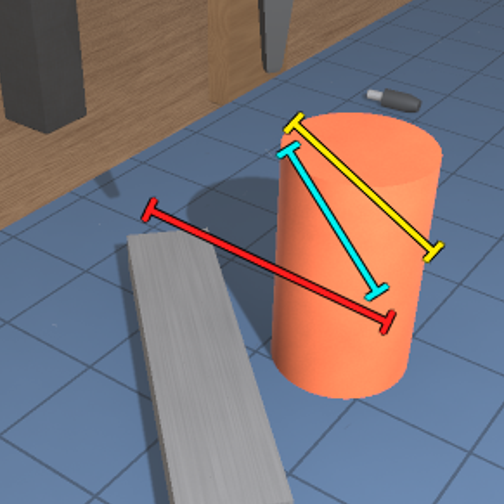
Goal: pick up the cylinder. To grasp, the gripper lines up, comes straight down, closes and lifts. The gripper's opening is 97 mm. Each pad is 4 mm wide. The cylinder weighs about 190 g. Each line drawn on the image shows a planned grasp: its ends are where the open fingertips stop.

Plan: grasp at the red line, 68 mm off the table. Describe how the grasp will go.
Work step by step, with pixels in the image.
Open fingertips: (149, 209) and (387, 322)
Way in: clear.
Between the pads: nothing. They close 21 mm to the side of it.
Answer: The fingers miss it, and close on air.
